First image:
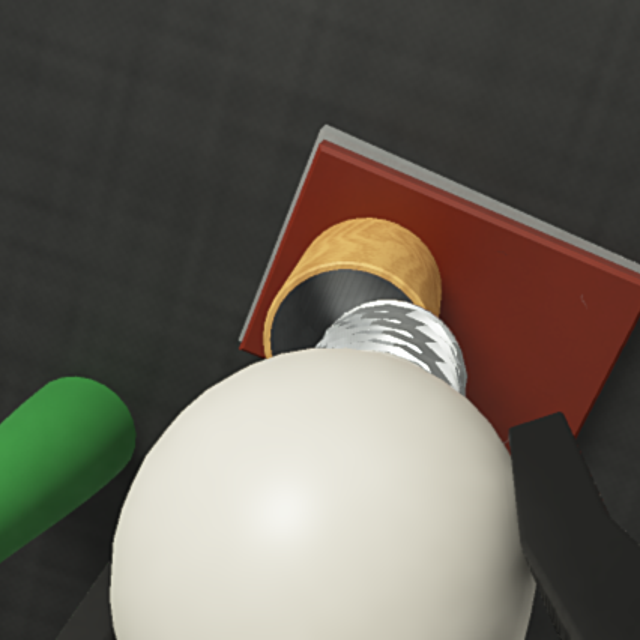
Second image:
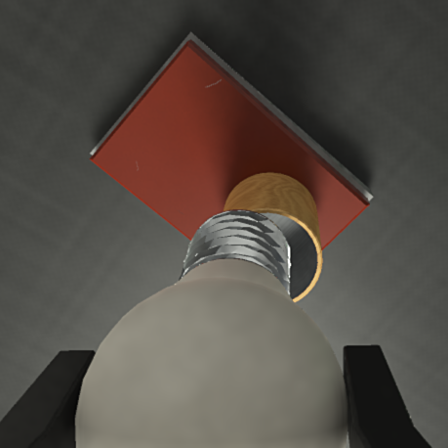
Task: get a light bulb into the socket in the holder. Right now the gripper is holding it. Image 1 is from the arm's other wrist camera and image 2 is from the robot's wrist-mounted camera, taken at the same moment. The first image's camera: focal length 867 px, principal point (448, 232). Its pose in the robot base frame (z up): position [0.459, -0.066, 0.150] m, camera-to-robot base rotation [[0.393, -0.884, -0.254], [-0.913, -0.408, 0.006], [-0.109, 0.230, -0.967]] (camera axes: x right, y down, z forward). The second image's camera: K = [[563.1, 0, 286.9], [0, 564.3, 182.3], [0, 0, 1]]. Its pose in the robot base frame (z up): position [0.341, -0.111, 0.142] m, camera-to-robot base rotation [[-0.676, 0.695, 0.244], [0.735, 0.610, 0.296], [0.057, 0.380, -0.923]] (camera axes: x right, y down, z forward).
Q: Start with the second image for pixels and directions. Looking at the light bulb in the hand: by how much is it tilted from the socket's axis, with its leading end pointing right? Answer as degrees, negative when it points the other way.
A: -1
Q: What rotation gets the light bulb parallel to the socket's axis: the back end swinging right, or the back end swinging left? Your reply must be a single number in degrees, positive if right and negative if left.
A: -1
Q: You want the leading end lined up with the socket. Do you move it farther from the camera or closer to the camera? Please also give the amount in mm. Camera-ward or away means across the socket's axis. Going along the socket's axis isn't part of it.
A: farther, 3.8 mm
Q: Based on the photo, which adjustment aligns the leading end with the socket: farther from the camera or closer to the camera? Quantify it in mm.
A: farther, 3.8 mm
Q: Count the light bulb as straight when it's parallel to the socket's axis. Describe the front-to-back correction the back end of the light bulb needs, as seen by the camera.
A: Leaning toward the camera
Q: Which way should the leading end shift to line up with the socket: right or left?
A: right
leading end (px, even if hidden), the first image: (391, 369)
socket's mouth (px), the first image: (348, 344)
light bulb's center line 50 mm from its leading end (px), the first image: (337, 533)
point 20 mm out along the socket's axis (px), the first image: (330, 395)
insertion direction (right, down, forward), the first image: [0.03, -0.26, 0.96]
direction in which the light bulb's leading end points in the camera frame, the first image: [0.06, -0.22, 0.97]
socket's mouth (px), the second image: (266, 260)
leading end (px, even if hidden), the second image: (240, 252)
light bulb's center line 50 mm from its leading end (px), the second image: (218, 392)
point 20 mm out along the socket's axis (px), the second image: (263, 299)
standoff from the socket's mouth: 4.8 mm
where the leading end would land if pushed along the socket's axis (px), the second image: (241, 244)
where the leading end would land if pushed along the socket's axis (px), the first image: (393, 357)
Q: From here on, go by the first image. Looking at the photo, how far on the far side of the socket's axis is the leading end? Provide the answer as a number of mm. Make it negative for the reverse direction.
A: 0.1
